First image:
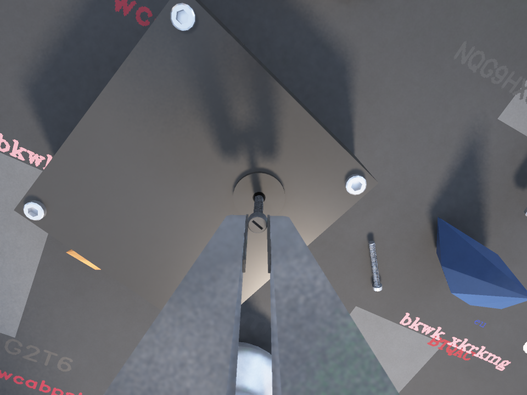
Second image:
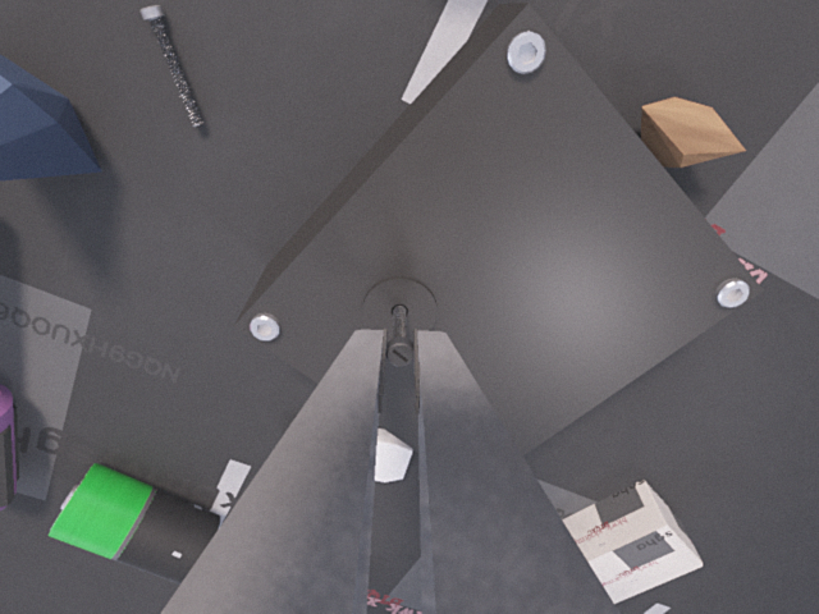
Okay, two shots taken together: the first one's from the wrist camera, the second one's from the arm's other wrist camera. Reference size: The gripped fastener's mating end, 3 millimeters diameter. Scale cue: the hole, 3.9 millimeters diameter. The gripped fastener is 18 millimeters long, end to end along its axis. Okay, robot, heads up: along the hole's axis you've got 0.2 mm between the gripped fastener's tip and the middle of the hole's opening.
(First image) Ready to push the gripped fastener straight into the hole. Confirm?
Yes. It's lined up and straight, so guide it straight in.
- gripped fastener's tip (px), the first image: (259,199)
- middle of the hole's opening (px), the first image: (259,197)
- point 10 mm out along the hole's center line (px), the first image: (258,210)
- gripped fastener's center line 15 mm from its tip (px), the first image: (257,219)
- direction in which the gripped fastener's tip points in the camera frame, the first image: [0.01, -0.40, 0.92]
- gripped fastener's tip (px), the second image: (399,310)
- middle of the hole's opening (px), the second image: (399,312)
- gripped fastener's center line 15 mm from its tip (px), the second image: (400,346)
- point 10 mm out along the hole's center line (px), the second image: (399,336)
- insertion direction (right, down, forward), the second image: [0.00, -0.50, 0.87]
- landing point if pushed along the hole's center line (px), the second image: (399,310)
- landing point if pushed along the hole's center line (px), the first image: (259,198)
